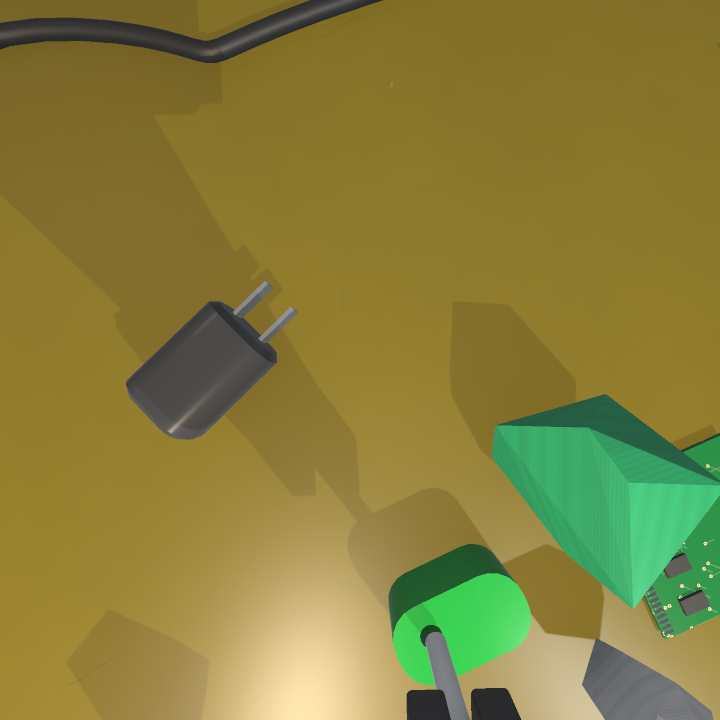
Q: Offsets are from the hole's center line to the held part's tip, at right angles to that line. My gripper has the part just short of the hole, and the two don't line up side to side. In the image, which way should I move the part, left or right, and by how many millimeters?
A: Left, 1 mm
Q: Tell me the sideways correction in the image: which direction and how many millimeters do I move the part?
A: Left, 1 mm
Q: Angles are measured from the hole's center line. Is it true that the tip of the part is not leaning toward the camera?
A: No
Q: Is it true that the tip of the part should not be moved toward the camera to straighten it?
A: Yes
